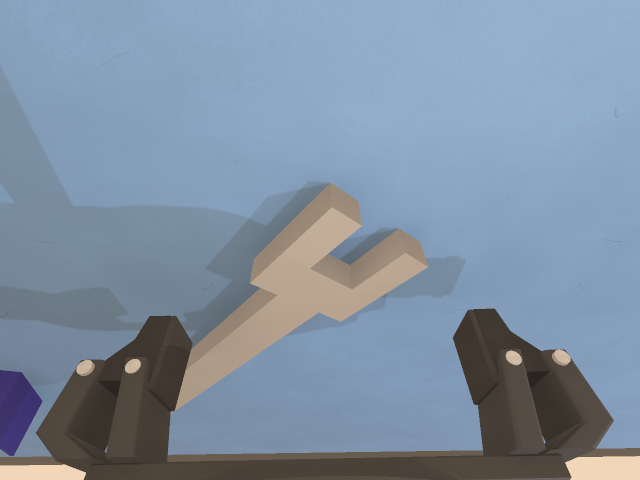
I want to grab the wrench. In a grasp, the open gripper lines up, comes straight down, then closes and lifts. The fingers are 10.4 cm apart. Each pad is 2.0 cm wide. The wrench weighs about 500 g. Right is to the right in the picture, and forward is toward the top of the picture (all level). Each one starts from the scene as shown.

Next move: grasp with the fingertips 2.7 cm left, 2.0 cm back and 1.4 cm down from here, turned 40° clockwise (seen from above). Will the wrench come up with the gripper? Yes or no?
Yes

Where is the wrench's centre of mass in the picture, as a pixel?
(225, 348)

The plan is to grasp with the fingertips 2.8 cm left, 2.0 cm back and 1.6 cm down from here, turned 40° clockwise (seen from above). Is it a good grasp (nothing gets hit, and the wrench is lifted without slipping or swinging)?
Yes.

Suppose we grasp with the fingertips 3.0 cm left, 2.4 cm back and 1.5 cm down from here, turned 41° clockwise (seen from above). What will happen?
It's held firmly, and lifts cleanly.
